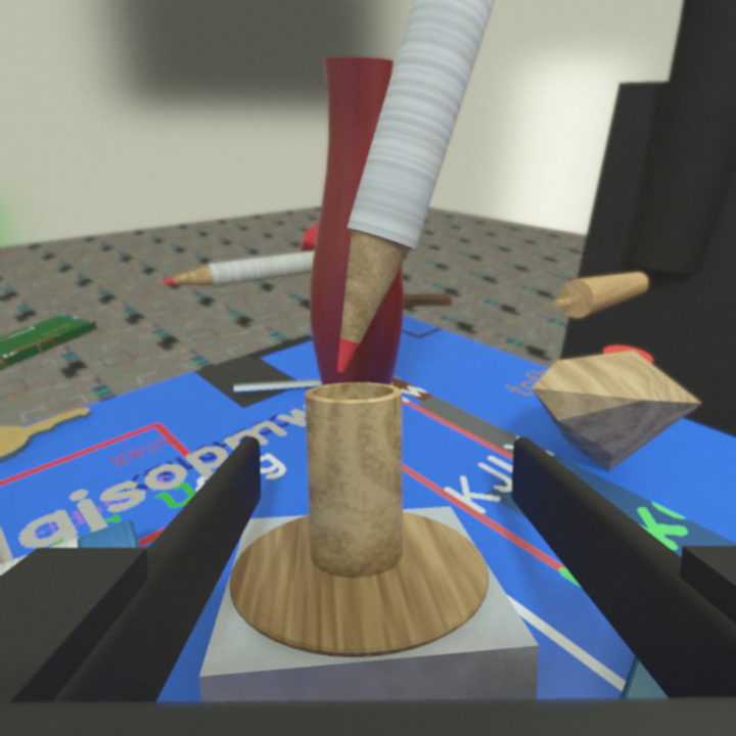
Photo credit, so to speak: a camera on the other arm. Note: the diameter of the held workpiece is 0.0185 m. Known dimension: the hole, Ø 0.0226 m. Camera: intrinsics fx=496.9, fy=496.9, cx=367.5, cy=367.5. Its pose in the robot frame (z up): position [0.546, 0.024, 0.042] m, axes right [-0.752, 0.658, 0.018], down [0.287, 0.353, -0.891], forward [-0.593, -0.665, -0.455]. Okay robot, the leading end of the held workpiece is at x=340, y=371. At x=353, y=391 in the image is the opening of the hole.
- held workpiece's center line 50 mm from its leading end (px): x=396, y=187
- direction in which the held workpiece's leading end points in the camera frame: [-0.30, 0.94, 0.19]
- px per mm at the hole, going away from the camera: 0.7
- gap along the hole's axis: 5.9 mm
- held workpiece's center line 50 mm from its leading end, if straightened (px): x=335, y=180
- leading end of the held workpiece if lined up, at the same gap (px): x=352, y=370

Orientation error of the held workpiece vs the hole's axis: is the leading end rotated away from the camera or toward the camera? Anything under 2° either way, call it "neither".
away

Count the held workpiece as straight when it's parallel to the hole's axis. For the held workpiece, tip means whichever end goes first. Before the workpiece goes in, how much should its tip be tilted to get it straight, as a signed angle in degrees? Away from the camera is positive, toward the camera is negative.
-4°

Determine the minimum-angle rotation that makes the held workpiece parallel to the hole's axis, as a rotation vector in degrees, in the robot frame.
[13, 11, 6]

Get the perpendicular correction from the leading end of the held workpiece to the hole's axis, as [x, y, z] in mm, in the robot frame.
[-3.7, 0.9, -0.5]

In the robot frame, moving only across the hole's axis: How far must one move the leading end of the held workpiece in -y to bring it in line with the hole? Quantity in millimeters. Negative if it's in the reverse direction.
-0.9

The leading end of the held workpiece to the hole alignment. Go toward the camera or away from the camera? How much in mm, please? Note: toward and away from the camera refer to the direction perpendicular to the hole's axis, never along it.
away, 1.7 mm

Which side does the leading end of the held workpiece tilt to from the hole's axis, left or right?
left

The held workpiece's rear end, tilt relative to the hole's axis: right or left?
right
